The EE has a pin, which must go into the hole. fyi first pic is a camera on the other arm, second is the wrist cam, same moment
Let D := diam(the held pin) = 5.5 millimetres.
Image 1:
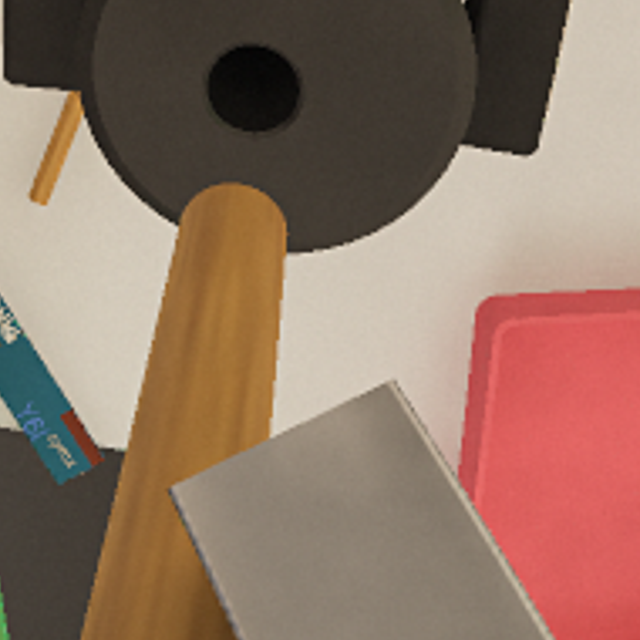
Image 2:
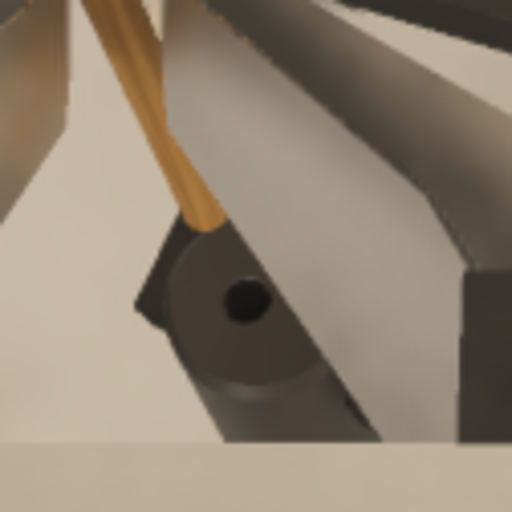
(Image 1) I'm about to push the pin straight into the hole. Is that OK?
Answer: Yes. It's lined up and straight, so slide it straight in.
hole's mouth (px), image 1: (252, 90)
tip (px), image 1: (233, 233)
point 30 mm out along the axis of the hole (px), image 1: (222, 279)
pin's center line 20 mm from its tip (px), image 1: (202, 426)
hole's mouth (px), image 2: (246, 299)
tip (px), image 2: (206, 209)
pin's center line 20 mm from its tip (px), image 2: (165, 119)
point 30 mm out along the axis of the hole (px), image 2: (193, 183)
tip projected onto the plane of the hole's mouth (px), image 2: (247, 300)
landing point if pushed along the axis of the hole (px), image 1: (255, 92)
